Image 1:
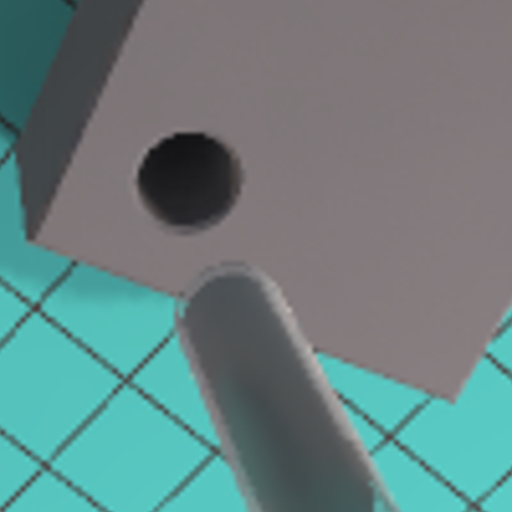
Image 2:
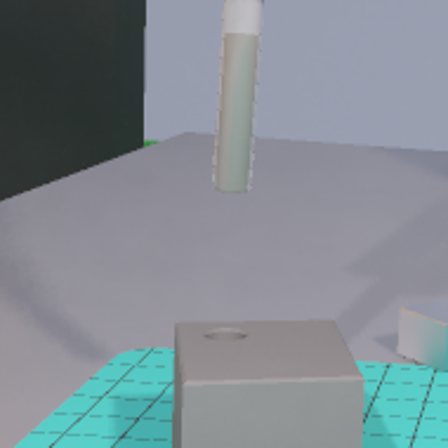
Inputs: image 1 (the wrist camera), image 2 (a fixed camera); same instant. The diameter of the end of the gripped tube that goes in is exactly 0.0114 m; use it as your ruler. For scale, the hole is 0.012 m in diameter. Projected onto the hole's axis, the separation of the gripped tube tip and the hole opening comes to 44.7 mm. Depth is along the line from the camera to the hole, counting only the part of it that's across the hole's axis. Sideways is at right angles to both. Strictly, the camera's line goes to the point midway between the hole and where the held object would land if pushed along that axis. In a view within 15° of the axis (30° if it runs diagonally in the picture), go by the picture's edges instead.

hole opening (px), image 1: [186, 181]
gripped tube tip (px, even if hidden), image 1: [226, 312]
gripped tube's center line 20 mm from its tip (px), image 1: [261, 385]
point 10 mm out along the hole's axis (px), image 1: [195, 208]
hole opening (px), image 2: [225, 334]
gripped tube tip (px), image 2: [231, 189]
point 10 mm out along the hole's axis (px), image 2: [226, 302]
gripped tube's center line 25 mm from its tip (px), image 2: [236, 106]
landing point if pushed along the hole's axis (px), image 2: [227, 333]
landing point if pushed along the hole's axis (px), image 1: [182, 175]
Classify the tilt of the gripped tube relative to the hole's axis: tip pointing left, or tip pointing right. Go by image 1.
left
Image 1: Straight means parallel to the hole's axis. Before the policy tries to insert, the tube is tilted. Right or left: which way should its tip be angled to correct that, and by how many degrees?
Right, 3 degrees
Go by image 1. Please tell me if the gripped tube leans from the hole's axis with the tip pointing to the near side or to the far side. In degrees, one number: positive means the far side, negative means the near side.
0
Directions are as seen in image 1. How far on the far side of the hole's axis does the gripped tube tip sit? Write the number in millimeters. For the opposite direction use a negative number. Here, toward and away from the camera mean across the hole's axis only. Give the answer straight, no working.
-0.9
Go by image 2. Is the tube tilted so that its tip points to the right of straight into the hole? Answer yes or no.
no
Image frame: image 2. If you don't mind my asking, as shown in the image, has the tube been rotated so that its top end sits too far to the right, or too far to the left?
Its top end sits 2° too far to the right.
